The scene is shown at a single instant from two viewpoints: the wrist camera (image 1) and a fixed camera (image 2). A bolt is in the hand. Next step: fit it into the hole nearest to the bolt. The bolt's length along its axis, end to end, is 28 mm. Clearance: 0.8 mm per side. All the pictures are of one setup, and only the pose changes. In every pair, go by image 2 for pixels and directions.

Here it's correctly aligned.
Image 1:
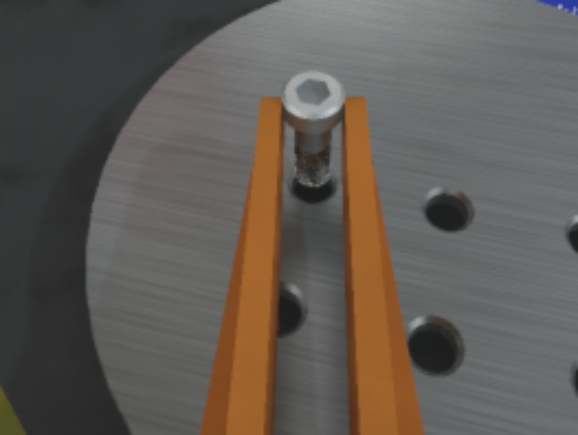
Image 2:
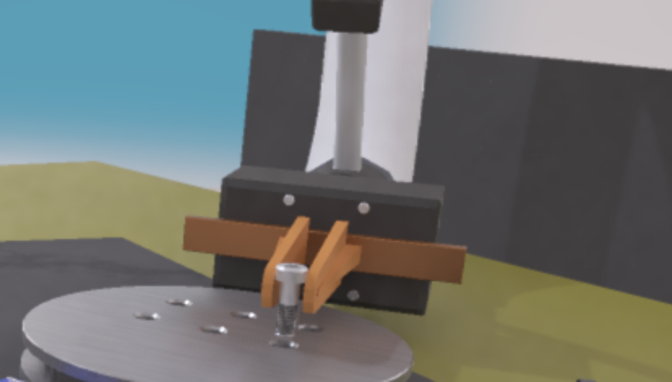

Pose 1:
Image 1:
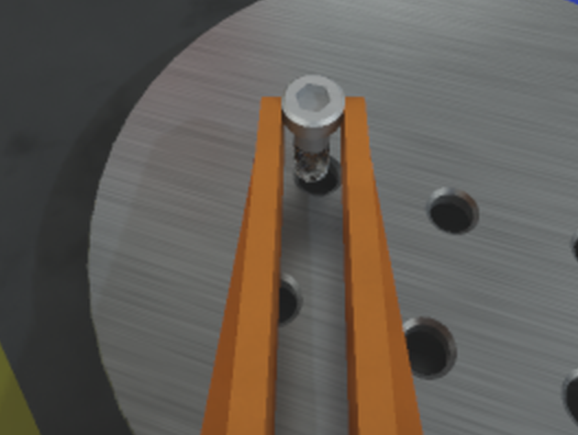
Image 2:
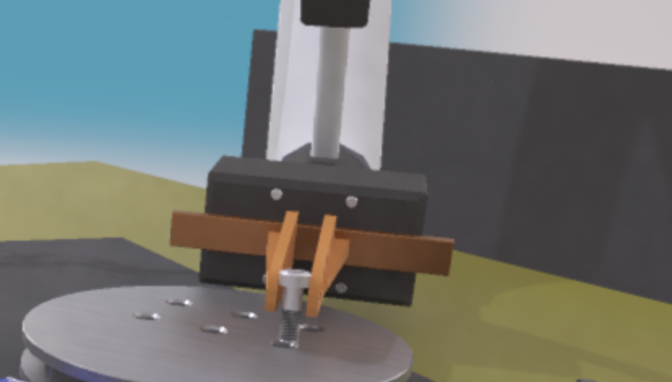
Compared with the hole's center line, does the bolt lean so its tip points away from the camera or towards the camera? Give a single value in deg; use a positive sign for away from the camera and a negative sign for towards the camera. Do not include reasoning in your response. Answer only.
-3.8
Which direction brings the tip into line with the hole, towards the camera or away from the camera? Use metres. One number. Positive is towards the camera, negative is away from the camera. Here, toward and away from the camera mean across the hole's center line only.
-0.0009
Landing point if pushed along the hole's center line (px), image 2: [287, 345]

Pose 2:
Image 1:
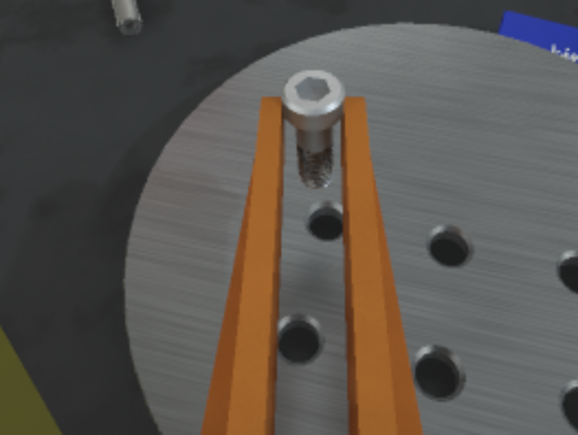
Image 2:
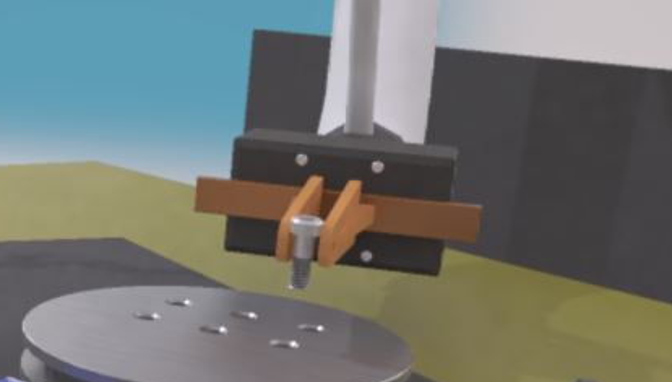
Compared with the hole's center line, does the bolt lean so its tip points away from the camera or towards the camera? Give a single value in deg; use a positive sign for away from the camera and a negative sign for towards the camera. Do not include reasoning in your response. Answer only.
3.3
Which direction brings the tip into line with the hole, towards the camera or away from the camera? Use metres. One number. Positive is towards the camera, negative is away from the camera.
0.0015
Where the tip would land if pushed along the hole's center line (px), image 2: [291, 344]

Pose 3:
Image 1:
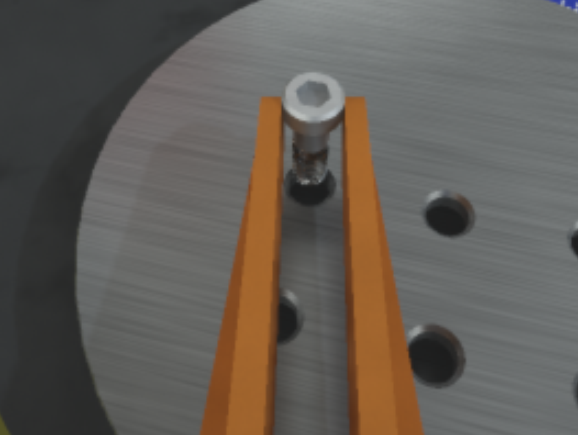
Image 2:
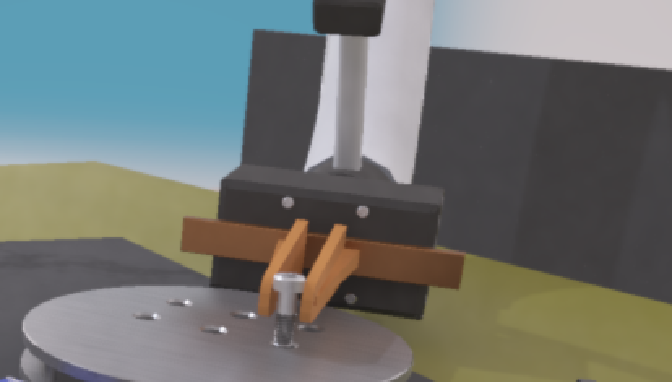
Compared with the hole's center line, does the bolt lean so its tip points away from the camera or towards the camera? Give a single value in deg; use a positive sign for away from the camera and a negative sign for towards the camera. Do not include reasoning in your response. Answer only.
-0.8
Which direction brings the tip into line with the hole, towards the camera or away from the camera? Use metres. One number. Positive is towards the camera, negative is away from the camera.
-0.0031
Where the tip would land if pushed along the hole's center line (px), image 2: [282, 346]

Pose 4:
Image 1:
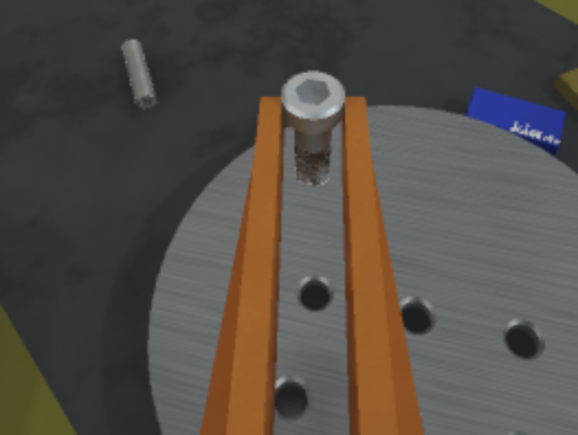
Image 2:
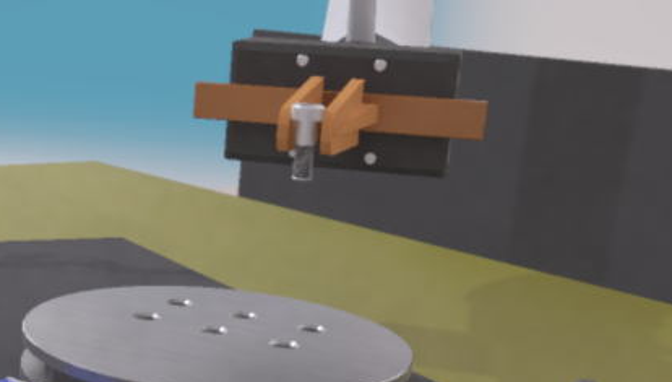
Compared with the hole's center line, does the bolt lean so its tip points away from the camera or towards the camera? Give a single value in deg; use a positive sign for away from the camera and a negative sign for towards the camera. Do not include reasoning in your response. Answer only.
0.5
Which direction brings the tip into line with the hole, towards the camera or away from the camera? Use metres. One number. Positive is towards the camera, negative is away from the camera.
0.0000
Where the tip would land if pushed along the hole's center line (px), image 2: [283, 344]
